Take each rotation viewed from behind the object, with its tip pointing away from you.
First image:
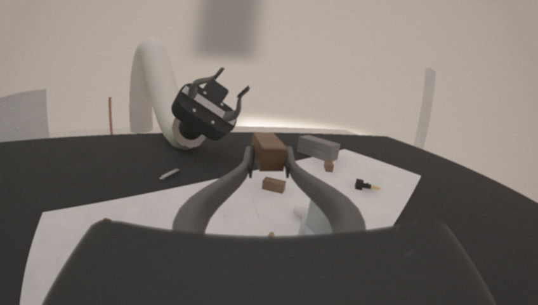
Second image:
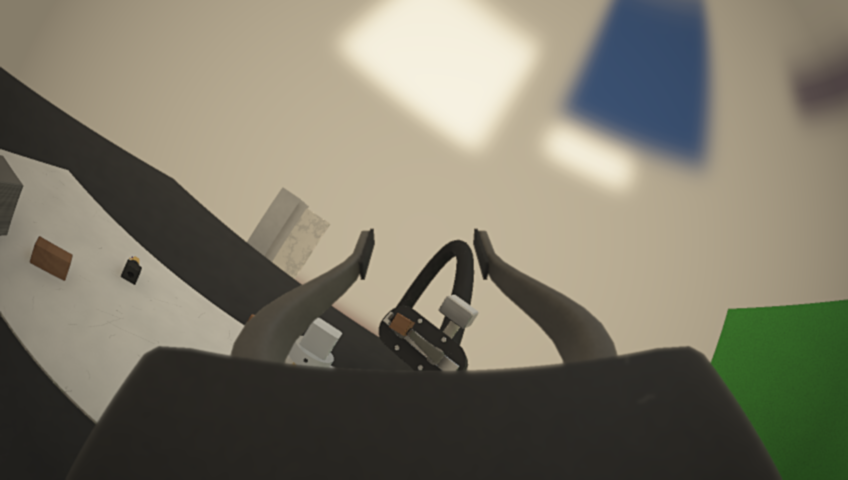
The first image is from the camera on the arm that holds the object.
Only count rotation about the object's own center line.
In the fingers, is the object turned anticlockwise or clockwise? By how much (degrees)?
clockwise, 7°
